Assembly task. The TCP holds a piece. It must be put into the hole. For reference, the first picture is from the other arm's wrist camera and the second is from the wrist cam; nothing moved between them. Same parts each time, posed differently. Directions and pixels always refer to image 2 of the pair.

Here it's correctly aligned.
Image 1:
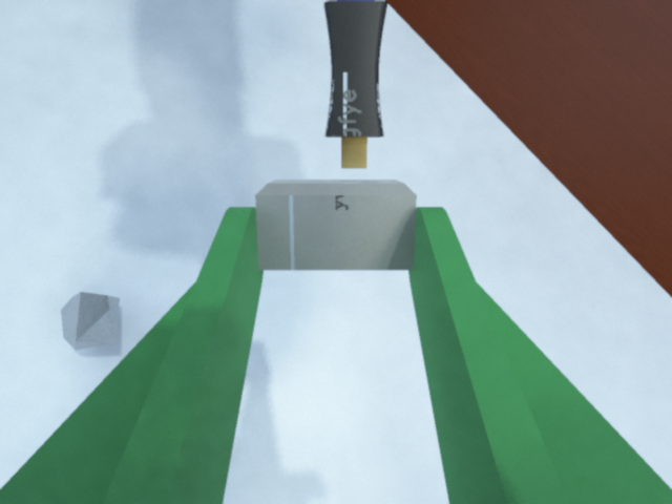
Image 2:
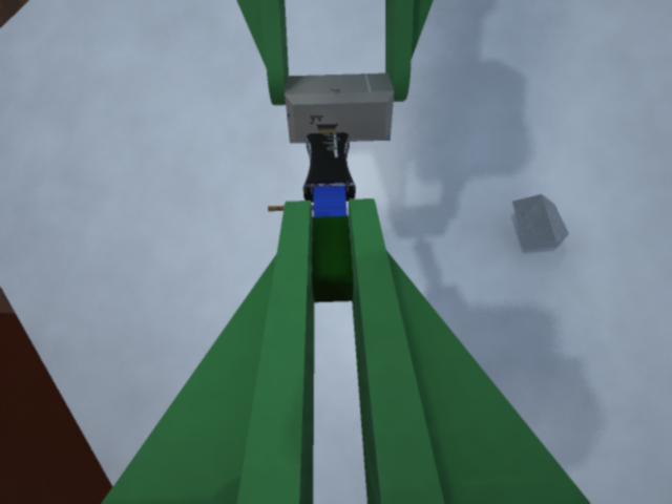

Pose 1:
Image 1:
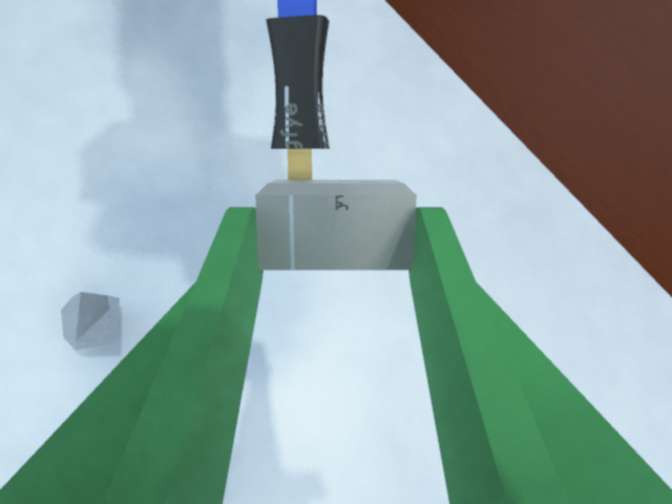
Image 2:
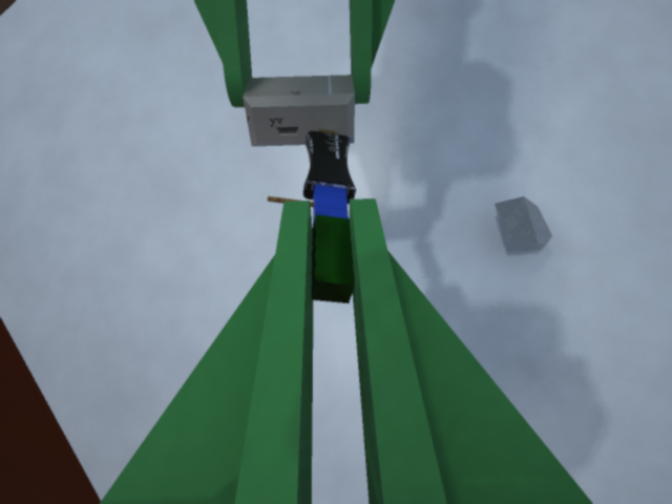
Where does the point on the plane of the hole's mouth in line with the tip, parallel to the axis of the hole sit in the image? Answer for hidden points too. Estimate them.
(327,131)
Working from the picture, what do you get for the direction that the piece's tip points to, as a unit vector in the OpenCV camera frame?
[-0.03, -0.67, 0.74]

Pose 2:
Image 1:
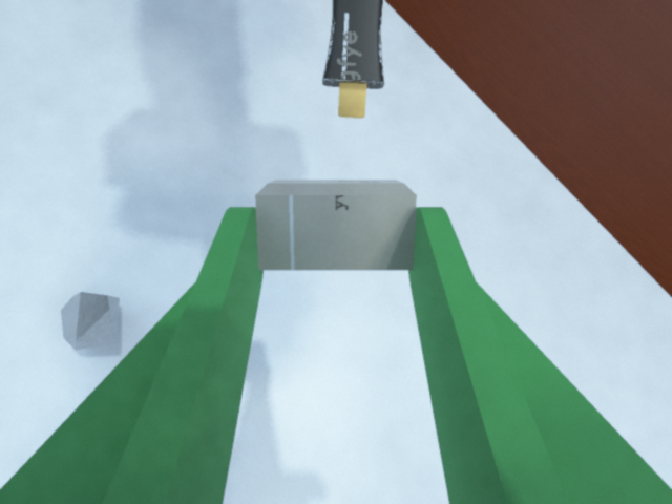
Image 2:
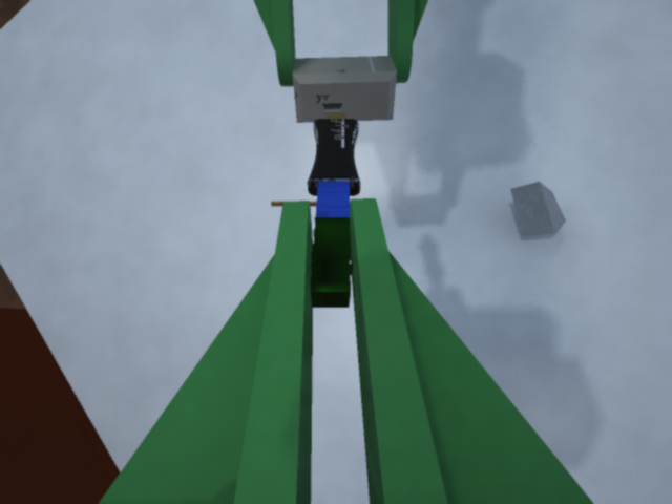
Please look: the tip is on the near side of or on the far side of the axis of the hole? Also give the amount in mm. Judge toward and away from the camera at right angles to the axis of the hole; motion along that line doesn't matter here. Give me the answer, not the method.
2.6 mm to the near side
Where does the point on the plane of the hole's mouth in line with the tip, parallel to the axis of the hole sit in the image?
(335,98)
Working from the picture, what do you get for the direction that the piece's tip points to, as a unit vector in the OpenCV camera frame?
[0.02, -0.75, 0.66]
